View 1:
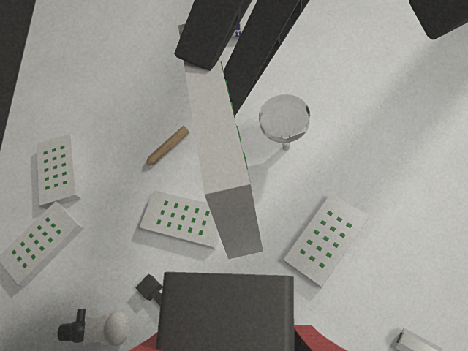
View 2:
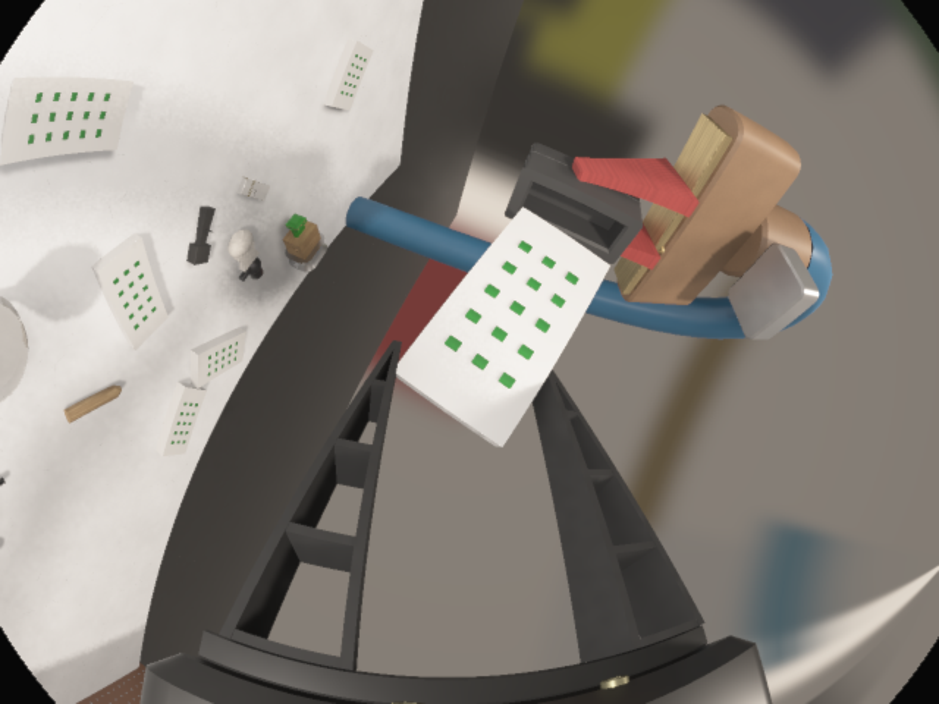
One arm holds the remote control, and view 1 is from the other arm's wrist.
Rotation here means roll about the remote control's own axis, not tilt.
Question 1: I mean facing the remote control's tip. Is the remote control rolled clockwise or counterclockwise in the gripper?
Clockwise
